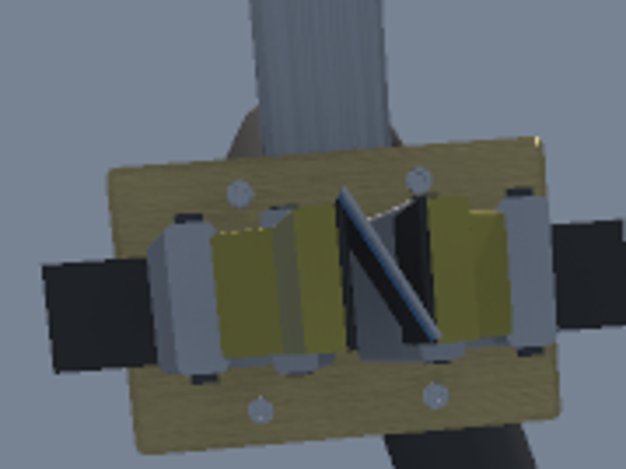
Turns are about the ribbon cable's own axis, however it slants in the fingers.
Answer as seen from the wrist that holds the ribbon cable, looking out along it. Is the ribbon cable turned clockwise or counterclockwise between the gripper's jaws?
Clockwise
